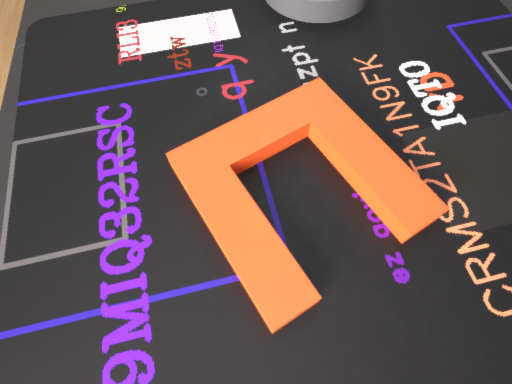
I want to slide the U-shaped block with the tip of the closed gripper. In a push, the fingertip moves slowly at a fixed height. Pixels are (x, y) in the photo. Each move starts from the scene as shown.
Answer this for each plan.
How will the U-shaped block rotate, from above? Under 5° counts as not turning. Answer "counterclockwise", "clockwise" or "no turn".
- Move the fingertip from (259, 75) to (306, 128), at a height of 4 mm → clockwise
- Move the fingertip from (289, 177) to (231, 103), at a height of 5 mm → no turn
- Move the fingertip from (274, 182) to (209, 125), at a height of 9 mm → clockwise
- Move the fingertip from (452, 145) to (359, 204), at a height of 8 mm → clockwise
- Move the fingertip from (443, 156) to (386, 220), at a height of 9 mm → clockwise
